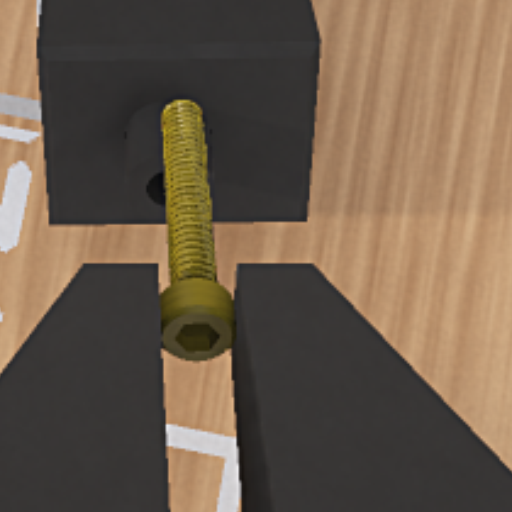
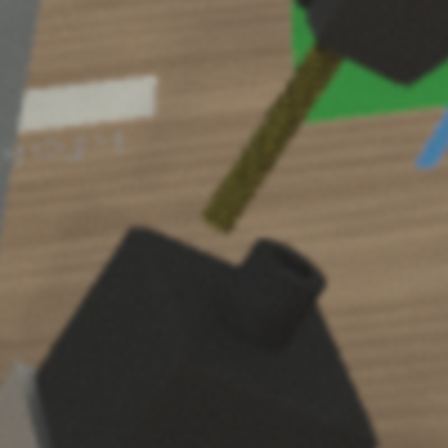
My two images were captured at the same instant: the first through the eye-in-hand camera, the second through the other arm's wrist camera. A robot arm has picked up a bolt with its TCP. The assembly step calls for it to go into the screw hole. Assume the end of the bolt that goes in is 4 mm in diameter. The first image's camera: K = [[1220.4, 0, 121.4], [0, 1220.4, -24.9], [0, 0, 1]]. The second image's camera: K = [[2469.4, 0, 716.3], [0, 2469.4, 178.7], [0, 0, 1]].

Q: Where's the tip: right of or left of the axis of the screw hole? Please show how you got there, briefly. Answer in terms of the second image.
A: Tip at (214, 223), screw hole at (291, 263)
Gap along the axis ≈ 0.2 mm
Pushed straight in, it lands at (214, 224)
Its miss has a component of 85.9 px left
Scale that way ≈ 9.5 px/mm
Offset = 85.9 / 9.5 = 9.0 mm
=> left
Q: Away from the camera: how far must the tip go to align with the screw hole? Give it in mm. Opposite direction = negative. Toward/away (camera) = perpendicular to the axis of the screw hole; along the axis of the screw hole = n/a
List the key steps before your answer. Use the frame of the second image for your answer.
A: The second image: tip at (214, 223), screw hole at (291, 263)
The first image: tip at (182, 114), screw hole at (170, 188)
Let g be the gap along the axis, d the offset away from the second image's camera, and s the offset to the right in the second image
s ≈ -9.0 mm
In the second image it looks -0.9 mm out along the axis: 0.94 g + 0.33 d + 0.01 s = -0.9
In the first image it looks 1.5 mm across the axis (right is positive): 0.88 d - 0.47 s = 1.5
Solving: g = 0.2 mm, d = -3.1 mm
=> 3.1
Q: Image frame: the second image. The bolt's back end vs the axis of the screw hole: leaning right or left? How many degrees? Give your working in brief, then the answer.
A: Tip at (214, 223)
20 mm back along its center line: (316, 70)
If it were straight, that would be at (316, 70)
The difference has a component of 0.0 px right
At about 9.76 px/mm, that's 0.0 / 9.76 = 0.0 mm
Its back end leans asin(0.0 / 20) = 0° that way
=> 0°
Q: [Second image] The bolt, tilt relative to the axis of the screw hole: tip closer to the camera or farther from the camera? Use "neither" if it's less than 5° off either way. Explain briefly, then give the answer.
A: If it were straight, the bolt would be seen about 71° from end-on
It's seen about 71° from end-on
Its back end leans 71 - 71 = 0°
=> neither
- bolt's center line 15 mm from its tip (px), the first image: (189, 223)
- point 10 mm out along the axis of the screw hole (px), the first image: (173, 260)
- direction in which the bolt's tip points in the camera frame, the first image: [0.00, -0.52, 0.85]
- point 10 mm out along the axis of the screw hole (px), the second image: (341, 189)
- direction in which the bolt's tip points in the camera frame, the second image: [-0.57, 0.80, 0.21]
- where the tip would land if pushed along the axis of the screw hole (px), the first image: (182, 113)
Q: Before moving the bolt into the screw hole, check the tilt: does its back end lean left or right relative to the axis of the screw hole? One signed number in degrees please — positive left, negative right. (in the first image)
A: 0
